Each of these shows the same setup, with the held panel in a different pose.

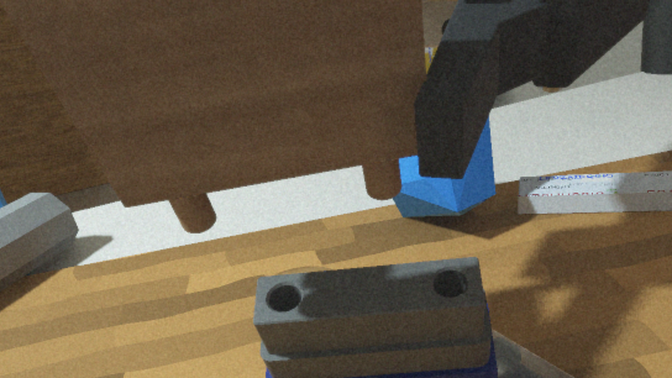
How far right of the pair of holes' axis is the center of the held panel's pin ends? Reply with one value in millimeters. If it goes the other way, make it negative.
-11
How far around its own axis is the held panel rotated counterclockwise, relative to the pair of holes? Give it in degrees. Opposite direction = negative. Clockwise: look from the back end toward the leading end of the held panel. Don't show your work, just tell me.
6
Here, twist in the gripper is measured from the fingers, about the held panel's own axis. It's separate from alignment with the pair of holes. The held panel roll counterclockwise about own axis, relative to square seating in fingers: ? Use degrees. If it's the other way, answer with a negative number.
21
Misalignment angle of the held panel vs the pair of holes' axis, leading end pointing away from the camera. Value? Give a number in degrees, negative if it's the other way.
-3
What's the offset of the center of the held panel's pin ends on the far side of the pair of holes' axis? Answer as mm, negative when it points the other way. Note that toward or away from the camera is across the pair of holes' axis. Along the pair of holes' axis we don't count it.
8
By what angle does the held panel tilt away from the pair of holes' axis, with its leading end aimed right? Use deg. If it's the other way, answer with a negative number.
0
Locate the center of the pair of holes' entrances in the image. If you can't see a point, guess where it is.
(366, 289)

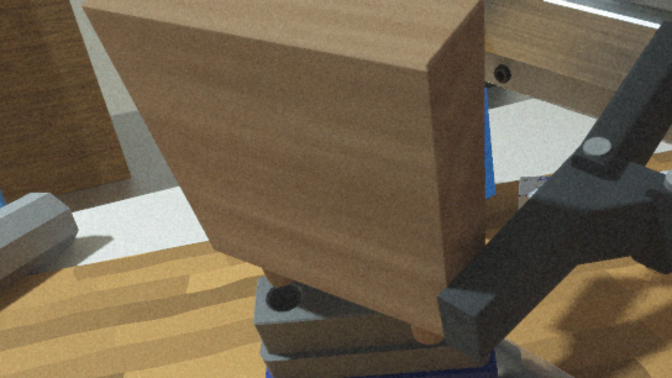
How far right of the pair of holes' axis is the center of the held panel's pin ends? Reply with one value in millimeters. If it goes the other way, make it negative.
-4
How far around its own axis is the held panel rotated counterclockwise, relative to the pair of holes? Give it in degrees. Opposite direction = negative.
-31
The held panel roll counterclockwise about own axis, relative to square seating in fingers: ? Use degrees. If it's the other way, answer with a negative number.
12
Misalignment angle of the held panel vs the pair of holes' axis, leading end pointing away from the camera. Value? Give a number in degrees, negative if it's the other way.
-2
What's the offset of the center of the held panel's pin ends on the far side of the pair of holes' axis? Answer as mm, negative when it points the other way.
-6
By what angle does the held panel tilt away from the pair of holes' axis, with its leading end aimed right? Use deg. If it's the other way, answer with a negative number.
2
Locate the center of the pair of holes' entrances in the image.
(366, 289)

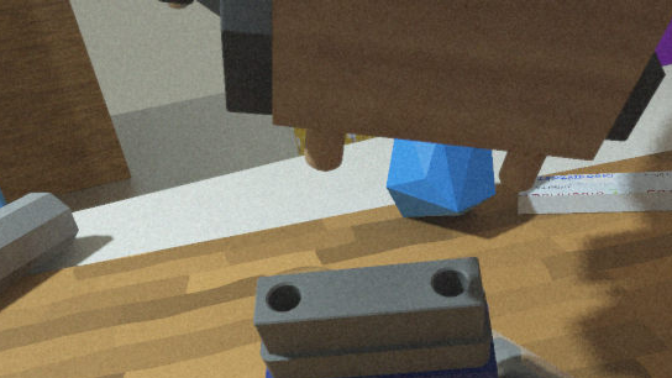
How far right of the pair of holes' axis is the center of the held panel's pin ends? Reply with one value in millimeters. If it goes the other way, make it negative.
15
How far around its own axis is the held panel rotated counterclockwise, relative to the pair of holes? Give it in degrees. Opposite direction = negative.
0
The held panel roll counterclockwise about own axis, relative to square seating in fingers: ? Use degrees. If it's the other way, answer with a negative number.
-4
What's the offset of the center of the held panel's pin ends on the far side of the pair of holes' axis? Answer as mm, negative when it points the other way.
6
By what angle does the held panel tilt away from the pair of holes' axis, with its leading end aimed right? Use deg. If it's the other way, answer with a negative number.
-15
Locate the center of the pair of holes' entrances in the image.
(366, 289)

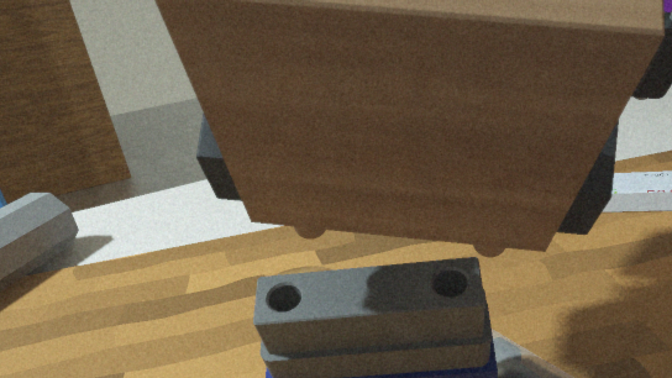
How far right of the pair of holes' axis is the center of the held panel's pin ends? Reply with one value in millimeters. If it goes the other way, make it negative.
9
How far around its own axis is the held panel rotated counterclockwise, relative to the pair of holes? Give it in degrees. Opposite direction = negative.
-9
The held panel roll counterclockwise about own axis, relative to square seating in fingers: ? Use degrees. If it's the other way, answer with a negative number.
0
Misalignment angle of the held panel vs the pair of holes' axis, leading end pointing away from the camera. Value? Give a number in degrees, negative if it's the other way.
16
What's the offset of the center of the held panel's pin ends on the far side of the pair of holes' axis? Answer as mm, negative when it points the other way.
3
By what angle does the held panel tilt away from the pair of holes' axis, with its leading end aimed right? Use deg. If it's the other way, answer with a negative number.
-4
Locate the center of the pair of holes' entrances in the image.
(366, 289)

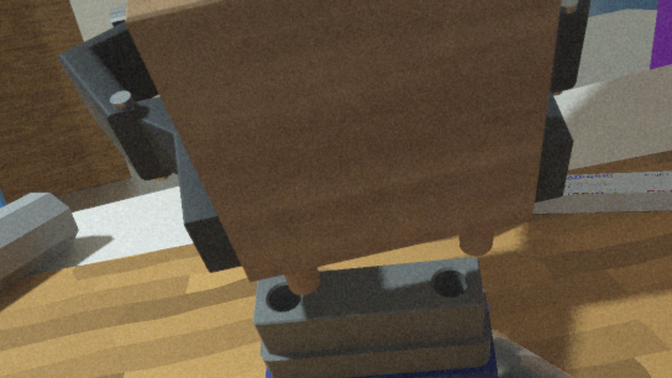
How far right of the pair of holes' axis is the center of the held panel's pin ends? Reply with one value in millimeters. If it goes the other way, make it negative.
6
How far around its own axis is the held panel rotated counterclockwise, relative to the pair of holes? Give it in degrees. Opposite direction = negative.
9
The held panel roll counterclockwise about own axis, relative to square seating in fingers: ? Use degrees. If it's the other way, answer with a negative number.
0
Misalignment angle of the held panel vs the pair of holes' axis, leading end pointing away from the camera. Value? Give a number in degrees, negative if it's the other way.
0
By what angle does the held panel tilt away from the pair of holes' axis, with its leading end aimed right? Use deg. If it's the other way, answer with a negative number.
1
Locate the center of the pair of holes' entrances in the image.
(366, 289)
